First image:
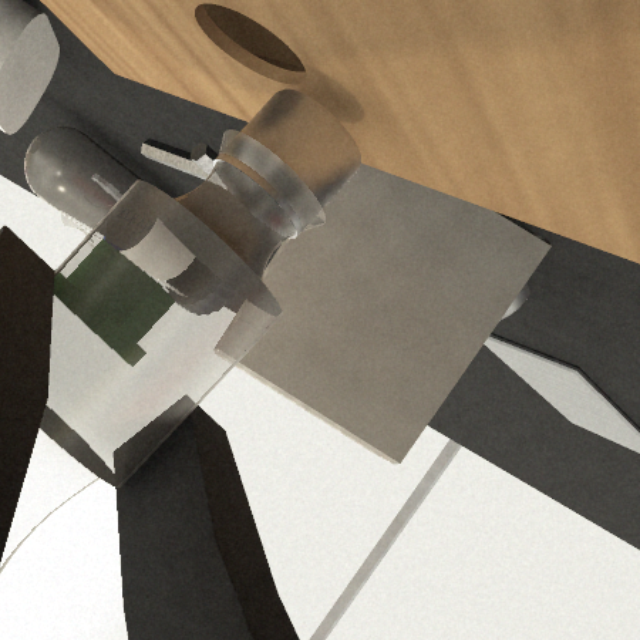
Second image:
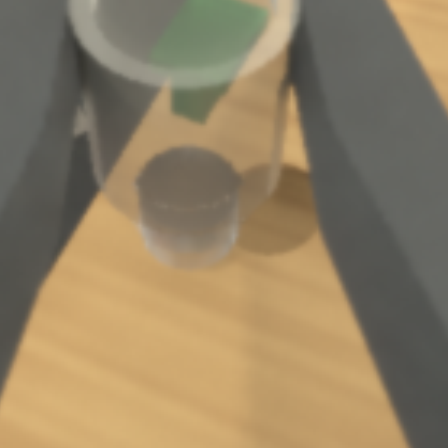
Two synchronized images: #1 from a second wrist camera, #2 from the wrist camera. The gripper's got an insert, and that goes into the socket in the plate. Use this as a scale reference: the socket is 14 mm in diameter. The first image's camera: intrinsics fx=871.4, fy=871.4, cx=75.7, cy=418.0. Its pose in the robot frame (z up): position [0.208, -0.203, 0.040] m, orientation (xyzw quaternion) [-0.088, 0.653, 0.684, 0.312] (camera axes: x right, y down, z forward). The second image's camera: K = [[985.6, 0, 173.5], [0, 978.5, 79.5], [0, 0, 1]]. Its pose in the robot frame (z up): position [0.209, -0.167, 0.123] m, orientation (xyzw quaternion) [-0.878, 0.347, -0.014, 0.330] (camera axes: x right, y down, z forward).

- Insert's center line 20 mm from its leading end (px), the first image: (192, 267)
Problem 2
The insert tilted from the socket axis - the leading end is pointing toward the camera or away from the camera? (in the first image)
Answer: Away
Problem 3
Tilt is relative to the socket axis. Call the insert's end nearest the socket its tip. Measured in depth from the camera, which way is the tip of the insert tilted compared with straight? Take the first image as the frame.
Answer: Away from the camera
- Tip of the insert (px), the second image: (189, 229)
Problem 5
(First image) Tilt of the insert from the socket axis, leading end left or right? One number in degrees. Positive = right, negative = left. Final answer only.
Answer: 10
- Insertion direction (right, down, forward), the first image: [0.53, -0.84, -0.13]
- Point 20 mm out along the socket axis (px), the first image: (149, 207)
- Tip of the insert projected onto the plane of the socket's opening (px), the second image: (194, 241)
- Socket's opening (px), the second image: (271, 207)
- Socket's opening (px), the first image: (249, 45)
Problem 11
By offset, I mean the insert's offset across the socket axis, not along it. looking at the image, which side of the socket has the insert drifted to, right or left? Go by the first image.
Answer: right
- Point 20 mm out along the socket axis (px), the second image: (249, 124)
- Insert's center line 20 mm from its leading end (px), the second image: (187, 140)
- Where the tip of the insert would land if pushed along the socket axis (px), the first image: (337, 101)
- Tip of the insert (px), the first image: (319, 129)
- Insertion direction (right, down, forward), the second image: [0.20, 0.59, 0.78]
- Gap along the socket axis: 3.3 mm
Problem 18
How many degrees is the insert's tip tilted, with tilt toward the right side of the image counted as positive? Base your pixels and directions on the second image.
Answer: -11°
